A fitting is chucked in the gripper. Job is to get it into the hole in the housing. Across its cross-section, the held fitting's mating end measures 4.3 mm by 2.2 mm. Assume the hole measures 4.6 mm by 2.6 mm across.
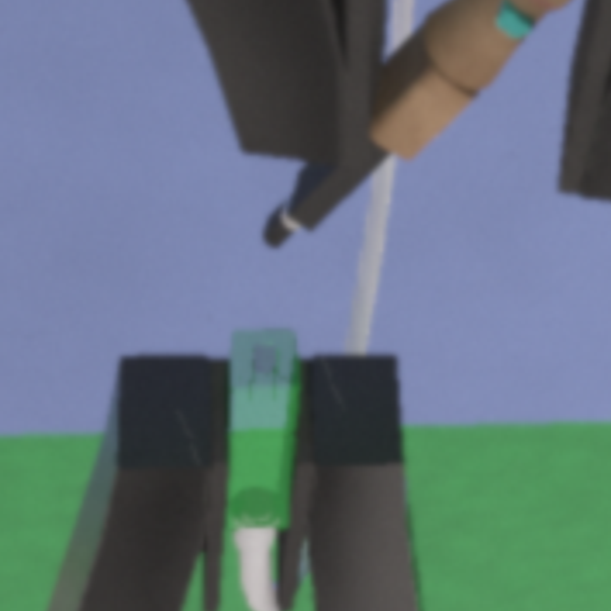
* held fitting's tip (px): [272, 233]
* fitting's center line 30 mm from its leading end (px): [457, 50]
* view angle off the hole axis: 44.8 degrees
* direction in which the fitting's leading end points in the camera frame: [-0.65, 0.56, 0.52]
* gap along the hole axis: 17.6 mm
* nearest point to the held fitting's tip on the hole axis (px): [272, 232]
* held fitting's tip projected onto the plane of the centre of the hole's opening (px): [265, 358]
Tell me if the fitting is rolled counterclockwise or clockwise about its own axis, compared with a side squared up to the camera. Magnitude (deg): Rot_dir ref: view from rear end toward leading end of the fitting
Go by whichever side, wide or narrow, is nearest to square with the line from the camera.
Can't tell exactly from this view: somewhere between 5.0 degrees counterclockwise and 33.0 degrees counterclockwise. A closer look or another angle would help.
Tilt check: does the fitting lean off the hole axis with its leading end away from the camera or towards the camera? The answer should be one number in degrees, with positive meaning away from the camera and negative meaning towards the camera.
5.3
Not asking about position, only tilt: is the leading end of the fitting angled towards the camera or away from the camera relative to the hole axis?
away
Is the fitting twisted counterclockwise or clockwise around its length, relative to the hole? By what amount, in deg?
Can't tell exactly from this view: probably between 26.0 degrees clockwise and 2.0 degrees counterclockwise. I'd look again from closer, or from another side.
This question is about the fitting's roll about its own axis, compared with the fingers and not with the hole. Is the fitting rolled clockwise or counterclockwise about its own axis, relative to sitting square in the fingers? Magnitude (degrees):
Hard to tell from this view: somewhere between 15.0 degrees clockwise and 13.0 degrees counterclockwise. A closer look or another angle would help.
